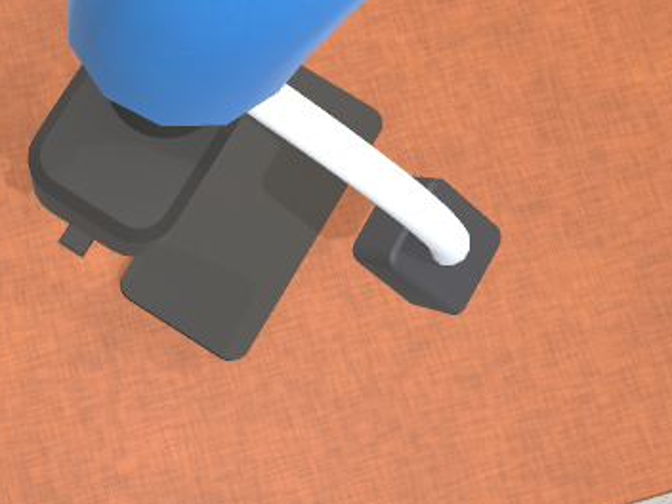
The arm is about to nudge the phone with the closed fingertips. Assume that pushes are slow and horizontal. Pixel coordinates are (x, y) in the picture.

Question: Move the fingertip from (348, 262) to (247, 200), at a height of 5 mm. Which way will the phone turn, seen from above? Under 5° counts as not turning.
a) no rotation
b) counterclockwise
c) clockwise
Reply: a

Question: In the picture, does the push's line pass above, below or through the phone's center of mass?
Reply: Through it

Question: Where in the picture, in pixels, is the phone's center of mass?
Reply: (252, 203)

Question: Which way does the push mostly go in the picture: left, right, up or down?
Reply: left
